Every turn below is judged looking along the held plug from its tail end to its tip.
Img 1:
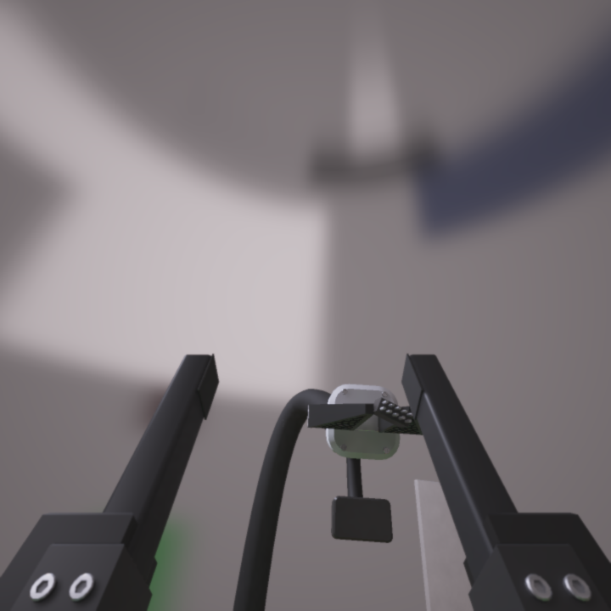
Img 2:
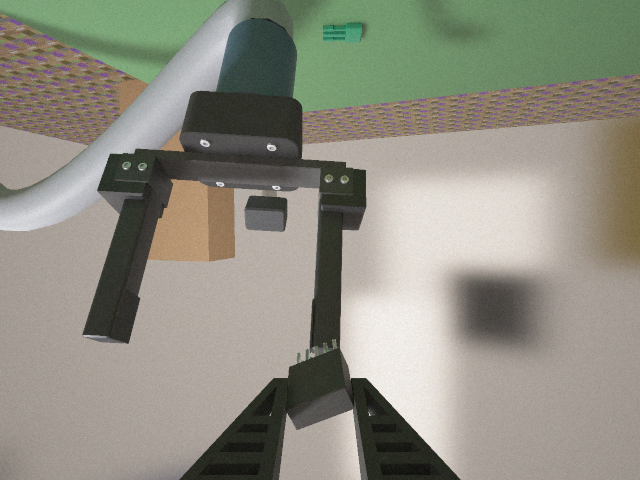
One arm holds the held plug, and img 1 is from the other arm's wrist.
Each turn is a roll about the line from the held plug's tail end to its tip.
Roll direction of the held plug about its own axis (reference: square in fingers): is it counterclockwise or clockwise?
counterclockwise
